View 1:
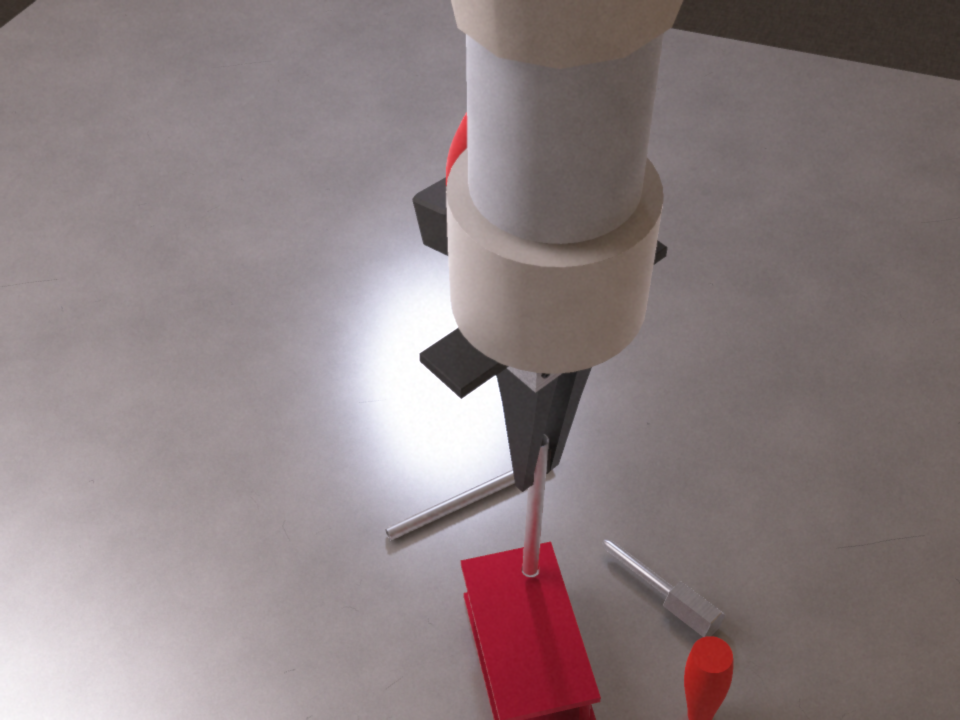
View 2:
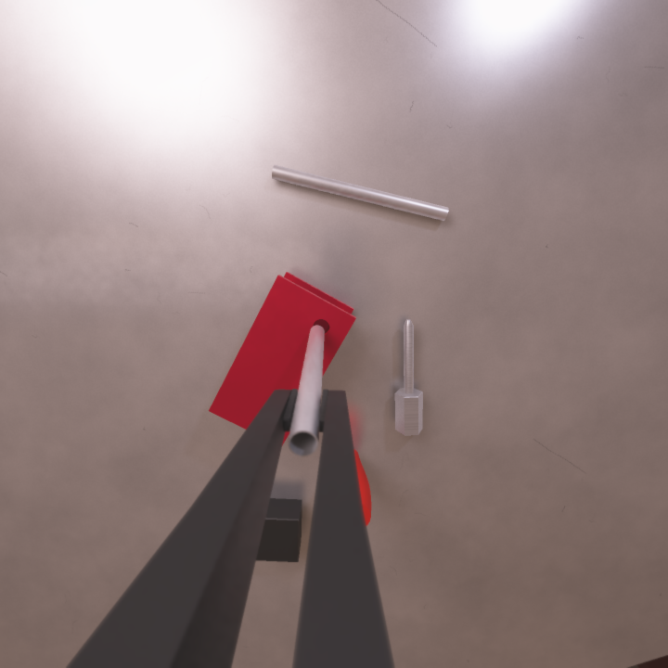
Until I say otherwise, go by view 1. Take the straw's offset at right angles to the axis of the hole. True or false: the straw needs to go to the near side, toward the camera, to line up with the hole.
False
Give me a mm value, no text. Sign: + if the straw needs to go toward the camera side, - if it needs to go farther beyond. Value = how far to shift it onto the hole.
-2.4
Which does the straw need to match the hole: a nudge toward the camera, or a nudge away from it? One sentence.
It needs a nudge away from the camera.
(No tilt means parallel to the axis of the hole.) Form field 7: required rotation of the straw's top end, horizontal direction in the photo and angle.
Left, 3°
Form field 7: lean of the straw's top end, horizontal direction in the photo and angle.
Right, 3°
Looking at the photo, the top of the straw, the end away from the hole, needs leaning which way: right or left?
left
